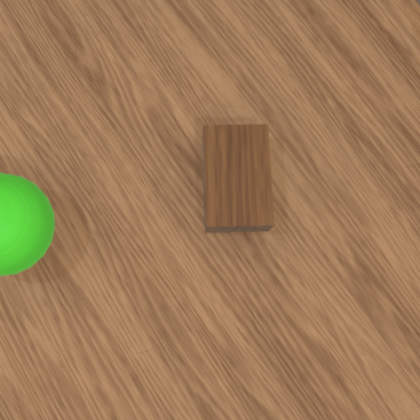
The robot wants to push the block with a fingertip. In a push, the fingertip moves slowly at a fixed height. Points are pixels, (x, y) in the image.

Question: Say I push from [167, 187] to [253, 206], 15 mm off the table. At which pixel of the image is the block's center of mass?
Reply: [236, 179]

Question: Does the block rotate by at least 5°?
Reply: Yes.
